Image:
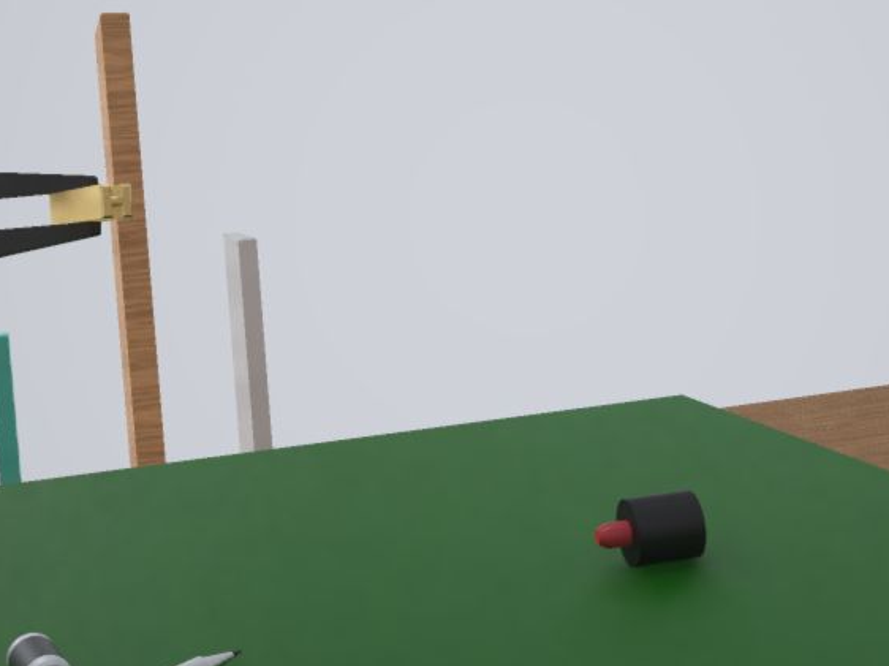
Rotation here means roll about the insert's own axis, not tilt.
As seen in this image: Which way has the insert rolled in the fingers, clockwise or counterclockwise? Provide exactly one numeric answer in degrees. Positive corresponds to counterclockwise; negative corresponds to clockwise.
0
